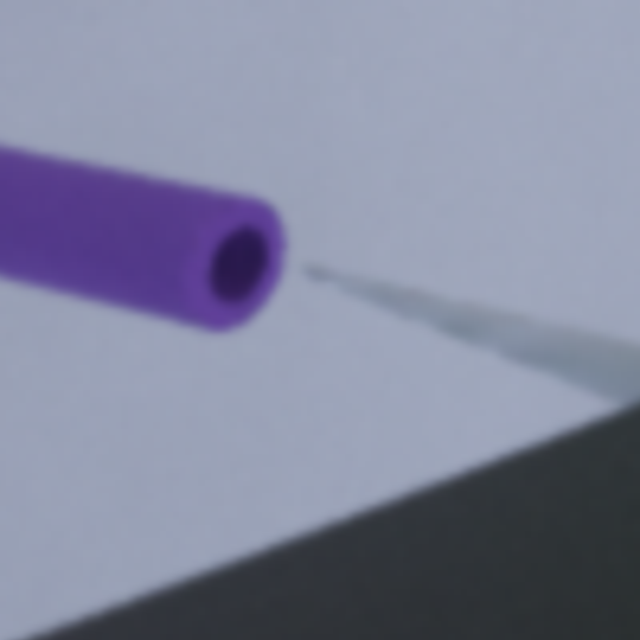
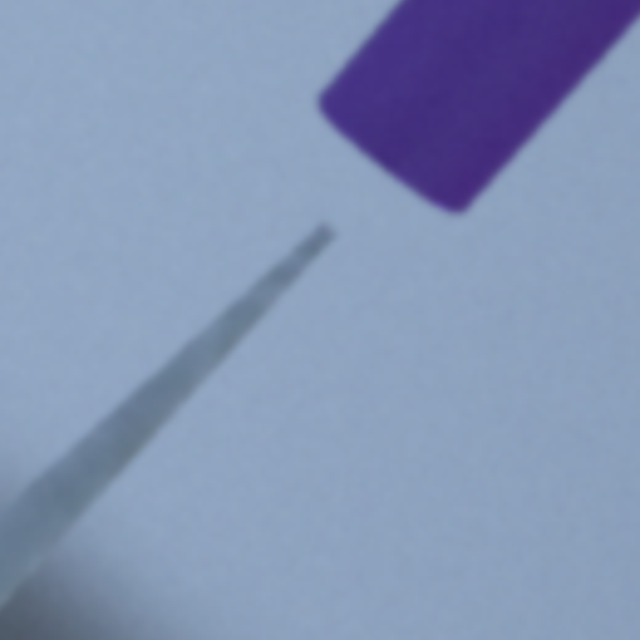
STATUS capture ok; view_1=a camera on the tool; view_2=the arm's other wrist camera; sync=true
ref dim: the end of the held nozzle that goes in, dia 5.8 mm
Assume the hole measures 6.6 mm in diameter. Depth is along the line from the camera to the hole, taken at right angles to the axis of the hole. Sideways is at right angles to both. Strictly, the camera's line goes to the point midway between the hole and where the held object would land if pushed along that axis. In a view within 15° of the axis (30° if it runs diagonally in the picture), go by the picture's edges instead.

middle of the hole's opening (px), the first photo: (239, 264)
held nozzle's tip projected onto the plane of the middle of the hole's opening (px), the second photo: (390, 159)
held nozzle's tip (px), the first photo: (304, 269)
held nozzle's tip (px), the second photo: (330, 229)
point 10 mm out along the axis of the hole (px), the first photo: (327, 285)

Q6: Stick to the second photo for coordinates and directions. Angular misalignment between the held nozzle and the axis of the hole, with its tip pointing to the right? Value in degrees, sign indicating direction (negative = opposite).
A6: +4

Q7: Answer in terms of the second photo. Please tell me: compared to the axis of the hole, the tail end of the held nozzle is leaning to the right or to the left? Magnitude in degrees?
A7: 4° left
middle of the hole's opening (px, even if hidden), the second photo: (385, 158)
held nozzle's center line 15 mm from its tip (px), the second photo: (171, 385)

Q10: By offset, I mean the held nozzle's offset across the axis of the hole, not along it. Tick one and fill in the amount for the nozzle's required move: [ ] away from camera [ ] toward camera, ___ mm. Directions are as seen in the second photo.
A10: Toward camera, 1.5 mm

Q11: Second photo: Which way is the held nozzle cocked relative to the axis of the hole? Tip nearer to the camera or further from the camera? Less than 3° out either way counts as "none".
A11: none
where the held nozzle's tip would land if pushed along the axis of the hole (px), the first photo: (253, 258)
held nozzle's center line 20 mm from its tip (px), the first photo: (489, 328)
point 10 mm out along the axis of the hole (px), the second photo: (282, 276)

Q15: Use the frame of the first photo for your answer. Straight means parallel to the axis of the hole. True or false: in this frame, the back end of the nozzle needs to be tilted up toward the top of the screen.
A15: True

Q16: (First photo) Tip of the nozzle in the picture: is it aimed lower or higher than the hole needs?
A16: higher
